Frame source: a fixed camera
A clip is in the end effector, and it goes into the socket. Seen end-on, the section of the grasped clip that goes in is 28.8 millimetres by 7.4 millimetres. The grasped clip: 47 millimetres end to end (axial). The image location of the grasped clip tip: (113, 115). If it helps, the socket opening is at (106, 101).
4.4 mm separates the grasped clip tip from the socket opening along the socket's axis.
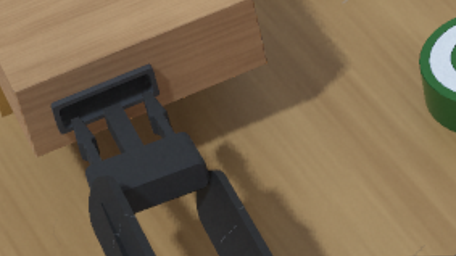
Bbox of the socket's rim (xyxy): [58, 72, 154, 130]
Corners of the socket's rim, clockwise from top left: (58, 109), (149, 72), (154, 93), (64, 130)
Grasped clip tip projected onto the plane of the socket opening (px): (108, 106)
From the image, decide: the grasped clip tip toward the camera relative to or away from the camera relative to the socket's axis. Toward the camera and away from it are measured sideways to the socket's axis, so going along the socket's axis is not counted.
Away
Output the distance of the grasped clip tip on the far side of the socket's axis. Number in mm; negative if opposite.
2.4
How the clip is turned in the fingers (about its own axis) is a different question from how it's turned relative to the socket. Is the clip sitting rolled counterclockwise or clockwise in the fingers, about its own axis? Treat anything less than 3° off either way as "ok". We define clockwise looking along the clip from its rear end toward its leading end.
Counterclockwise
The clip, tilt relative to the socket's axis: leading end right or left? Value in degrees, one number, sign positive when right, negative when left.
0
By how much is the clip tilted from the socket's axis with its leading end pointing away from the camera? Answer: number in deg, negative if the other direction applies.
10
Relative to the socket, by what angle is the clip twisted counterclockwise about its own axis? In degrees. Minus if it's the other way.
-1
